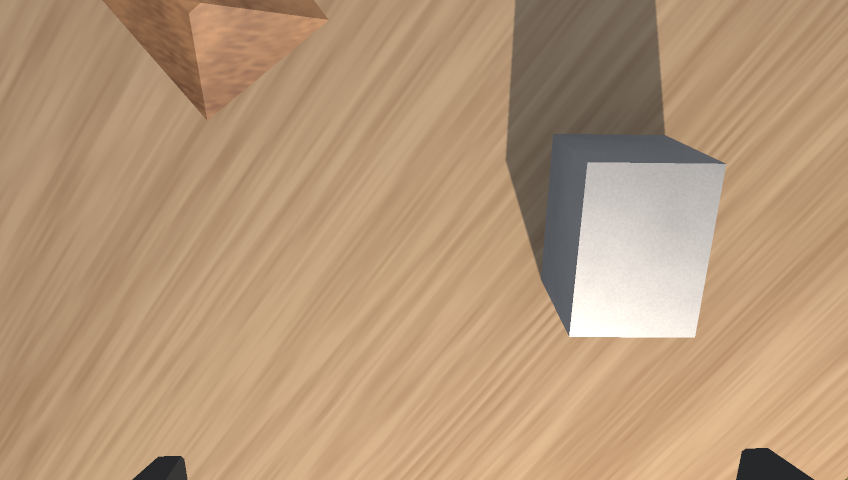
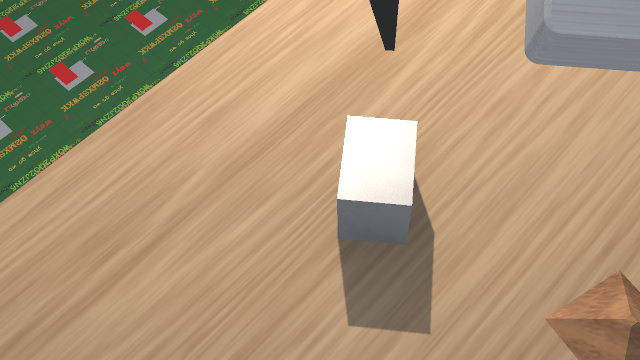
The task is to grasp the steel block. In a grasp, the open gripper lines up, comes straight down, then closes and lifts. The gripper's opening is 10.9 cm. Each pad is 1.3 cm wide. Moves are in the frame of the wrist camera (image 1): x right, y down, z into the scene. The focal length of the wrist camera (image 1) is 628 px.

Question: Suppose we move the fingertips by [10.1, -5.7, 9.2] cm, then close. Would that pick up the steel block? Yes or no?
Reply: No

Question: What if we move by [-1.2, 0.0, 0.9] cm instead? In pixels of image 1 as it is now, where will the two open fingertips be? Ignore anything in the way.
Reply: [144, 464] and [658, 457]

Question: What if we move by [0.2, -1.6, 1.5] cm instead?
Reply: [221, 382] and [712, 376]
